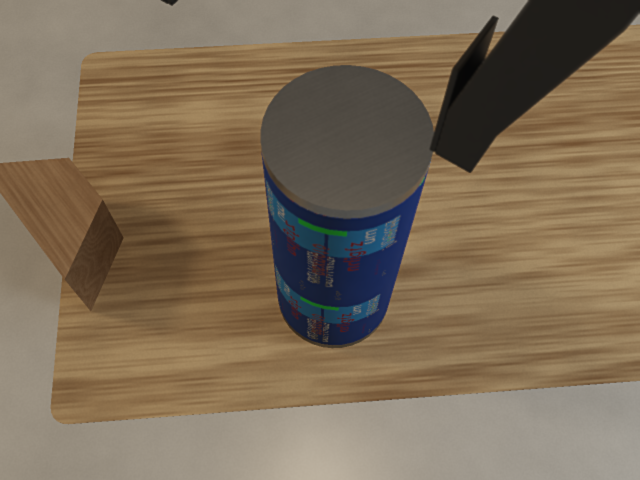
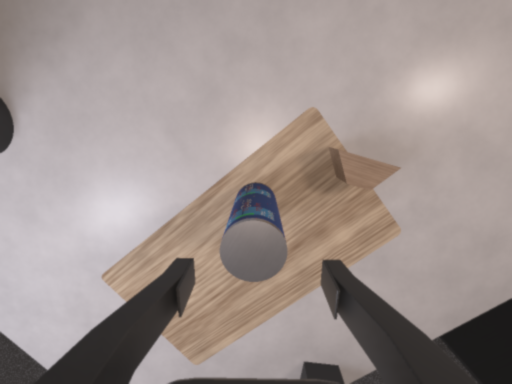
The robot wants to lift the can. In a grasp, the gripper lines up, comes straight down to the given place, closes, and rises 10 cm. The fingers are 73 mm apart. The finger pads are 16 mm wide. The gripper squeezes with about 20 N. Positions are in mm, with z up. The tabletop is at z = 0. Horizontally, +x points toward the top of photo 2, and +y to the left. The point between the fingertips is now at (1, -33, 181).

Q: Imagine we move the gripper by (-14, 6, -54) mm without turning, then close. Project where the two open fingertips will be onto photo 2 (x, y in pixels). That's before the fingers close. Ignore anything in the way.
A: (205, 247) and (296, 248)

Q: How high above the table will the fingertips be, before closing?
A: 127 mm

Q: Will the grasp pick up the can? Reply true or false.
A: true
